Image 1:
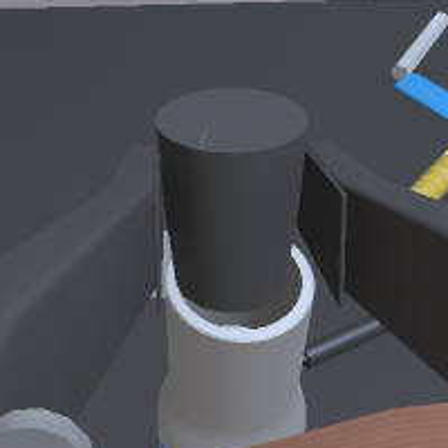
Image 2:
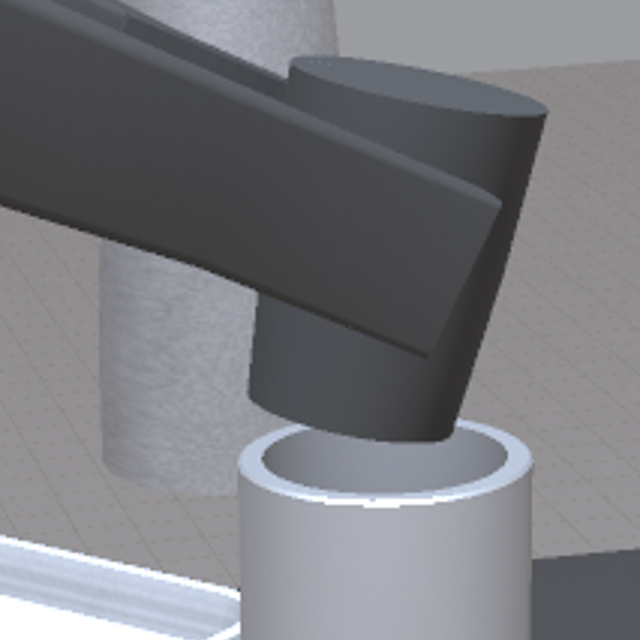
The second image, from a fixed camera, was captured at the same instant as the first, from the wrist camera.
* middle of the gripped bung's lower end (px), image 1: (230, 275)
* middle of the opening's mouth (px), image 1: (239, 277)
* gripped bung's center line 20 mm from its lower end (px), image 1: (230, 194)
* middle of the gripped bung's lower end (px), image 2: (349, 412)
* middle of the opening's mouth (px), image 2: (384, 455)
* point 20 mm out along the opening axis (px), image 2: (383, 281)
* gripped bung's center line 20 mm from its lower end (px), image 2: (386, 237)
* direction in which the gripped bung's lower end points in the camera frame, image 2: [-0.17, 0.93, 0.33]
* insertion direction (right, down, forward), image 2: [0.04, 0.92, 0.38]
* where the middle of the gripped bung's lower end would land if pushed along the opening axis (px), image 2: (349, 452)
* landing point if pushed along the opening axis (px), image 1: (229, 289)

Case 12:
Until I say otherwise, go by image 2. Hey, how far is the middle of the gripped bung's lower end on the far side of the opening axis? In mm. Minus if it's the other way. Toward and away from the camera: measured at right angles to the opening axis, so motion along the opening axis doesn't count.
1.4

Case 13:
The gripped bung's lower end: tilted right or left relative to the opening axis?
left

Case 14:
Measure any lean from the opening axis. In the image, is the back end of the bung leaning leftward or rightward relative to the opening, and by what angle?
Rightward, 12°

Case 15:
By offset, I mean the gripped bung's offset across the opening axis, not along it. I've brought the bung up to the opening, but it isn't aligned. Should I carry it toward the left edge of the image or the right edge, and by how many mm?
The right edge, 3.8 mm

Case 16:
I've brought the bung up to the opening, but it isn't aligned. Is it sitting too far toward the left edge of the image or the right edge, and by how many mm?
The left edge, 3.8 mm

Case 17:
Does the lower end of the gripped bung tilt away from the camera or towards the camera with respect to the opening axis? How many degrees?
4° towards

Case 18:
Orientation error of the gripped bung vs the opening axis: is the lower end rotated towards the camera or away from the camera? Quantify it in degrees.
4° towards
